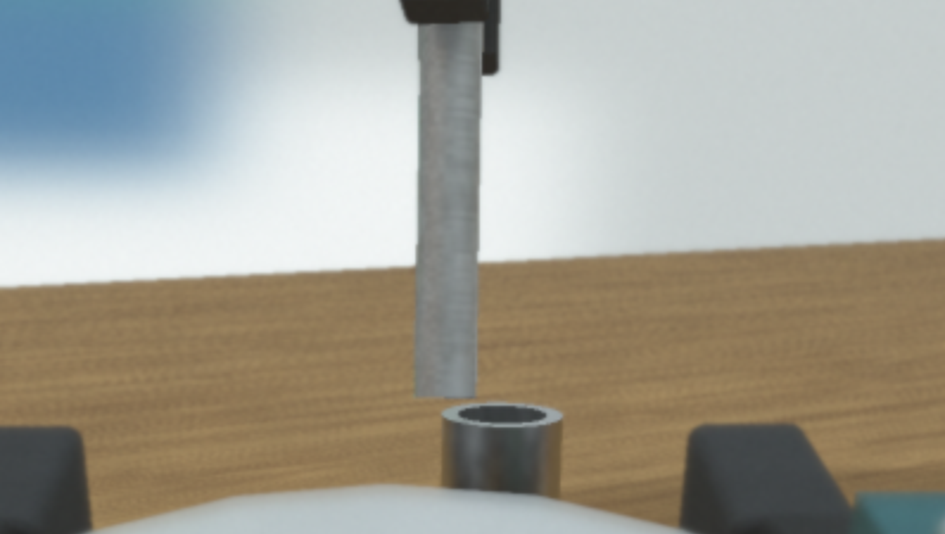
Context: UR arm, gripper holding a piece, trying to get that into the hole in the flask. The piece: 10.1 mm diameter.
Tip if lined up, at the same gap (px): [502, 396]
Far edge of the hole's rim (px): [501, 405]
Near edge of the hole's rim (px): [502, 423]
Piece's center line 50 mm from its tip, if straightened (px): [449, 74]
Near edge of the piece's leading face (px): [444, 397]
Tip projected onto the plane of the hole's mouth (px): [444, 415]
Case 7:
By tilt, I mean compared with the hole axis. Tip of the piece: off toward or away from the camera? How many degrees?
Toward, 11.6°
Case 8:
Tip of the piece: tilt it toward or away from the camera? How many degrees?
Away, 11.6°
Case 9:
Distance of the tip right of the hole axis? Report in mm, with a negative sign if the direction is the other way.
-9
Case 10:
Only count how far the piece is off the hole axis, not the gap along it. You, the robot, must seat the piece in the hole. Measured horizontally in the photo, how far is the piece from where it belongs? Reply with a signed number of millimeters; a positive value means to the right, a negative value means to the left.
-9 mm
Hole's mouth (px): [502, 414]
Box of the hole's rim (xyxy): [457, 405, 547, 423]
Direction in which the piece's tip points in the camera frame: [-0.02, 1.00, 0.05]
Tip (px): [445, 397]
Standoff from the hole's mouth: 3 mm
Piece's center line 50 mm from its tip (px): [450, 83]
